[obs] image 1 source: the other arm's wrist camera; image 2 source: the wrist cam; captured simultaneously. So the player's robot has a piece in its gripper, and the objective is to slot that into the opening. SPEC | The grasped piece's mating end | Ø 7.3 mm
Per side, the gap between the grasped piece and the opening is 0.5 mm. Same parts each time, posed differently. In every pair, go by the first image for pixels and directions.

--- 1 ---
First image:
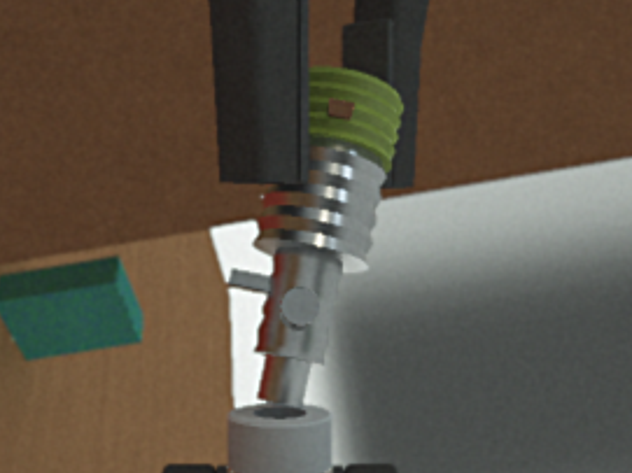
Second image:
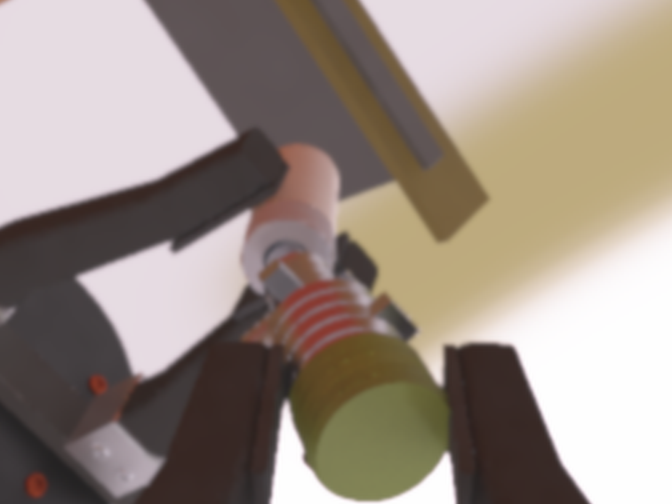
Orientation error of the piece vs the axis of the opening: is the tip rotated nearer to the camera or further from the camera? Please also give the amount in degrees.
Nearer, 14°
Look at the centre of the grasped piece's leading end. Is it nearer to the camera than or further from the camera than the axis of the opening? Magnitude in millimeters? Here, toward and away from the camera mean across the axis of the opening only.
Further, 0.1 mm
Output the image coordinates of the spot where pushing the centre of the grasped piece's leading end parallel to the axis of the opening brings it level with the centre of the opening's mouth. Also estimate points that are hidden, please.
[278, 412]

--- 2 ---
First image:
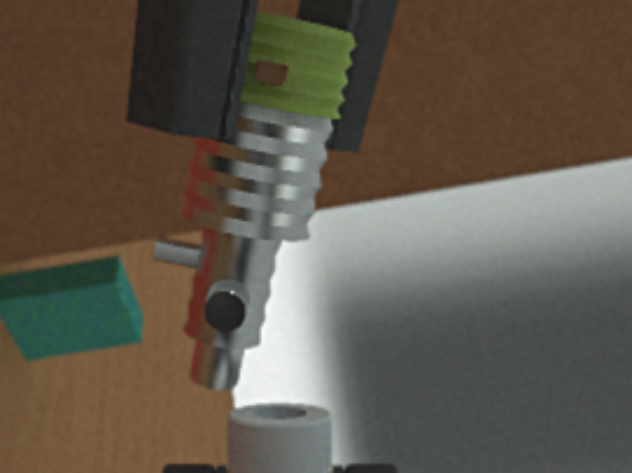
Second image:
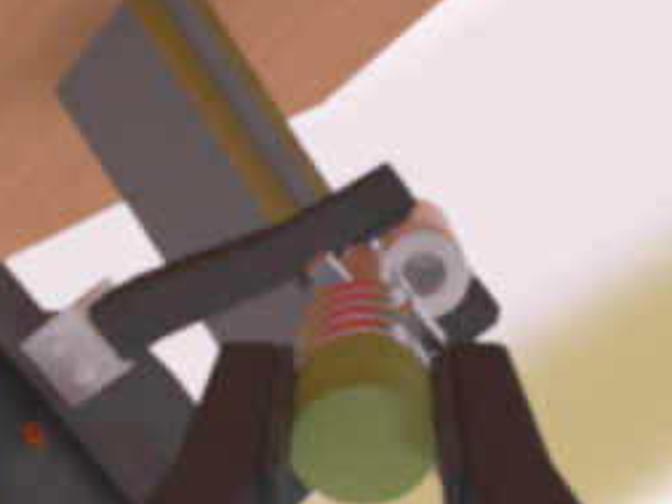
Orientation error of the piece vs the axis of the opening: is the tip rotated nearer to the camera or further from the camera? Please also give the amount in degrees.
Further, 9°
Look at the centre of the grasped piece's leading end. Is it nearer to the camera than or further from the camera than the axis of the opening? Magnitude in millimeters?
Nearer, 5.9 mm
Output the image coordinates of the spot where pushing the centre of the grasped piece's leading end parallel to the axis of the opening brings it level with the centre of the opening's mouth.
[213, 422]

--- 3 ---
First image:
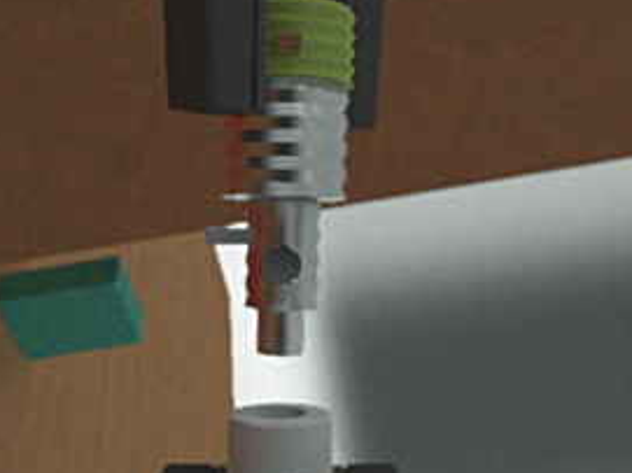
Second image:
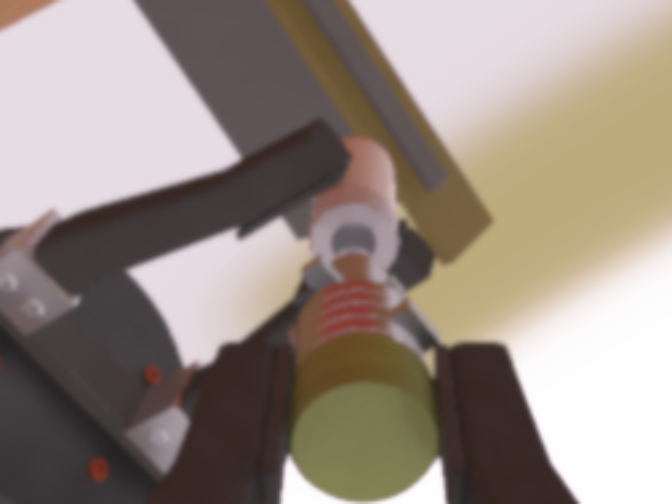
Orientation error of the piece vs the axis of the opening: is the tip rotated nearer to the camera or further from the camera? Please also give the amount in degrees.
Nearer, 2°
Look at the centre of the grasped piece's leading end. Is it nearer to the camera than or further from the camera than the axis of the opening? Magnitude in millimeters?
0.0 mm
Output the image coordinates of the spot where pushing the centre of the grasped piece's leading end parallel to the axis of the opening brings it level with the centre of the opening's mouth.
[279, 412]

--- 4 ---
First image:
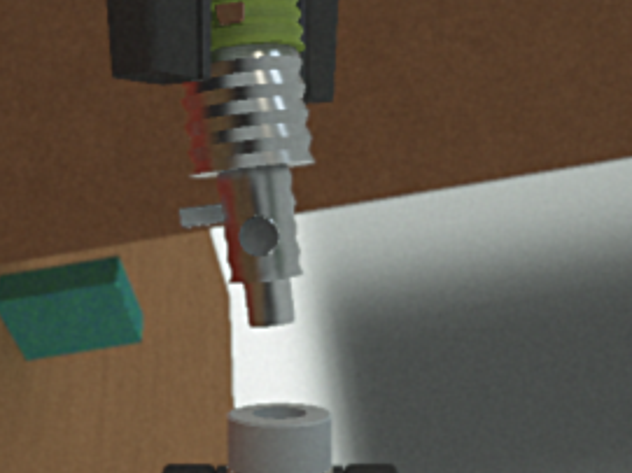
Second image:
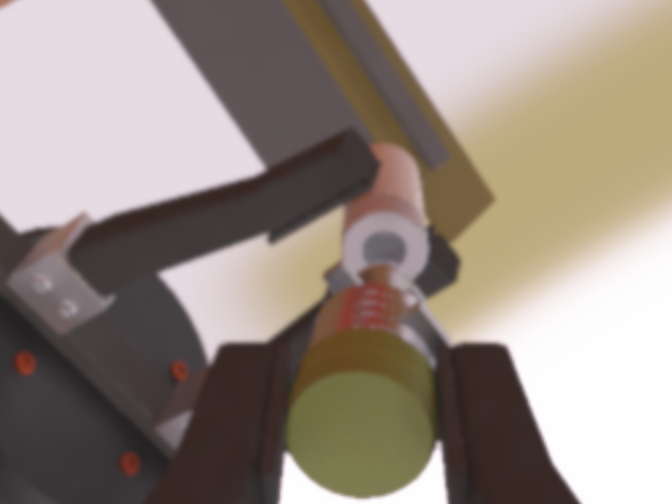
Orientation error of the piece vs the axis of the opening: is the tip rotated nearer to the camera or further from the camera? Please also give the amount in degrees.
0°
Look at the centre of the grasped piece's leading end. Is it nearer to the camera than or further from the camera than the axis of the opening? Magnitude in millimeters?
Further, 0.6 mm
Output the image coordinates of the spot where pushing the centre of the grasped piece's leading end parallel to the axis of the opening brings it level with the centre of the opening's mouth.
[272, 411]
